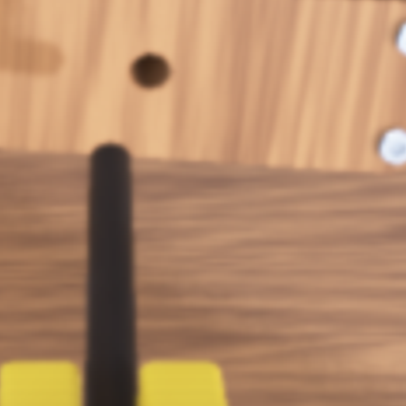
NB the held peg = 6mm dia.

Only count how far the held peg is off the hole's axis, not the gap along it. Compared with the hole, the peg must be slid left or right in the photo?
Right
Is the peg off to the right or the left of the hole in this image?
The left
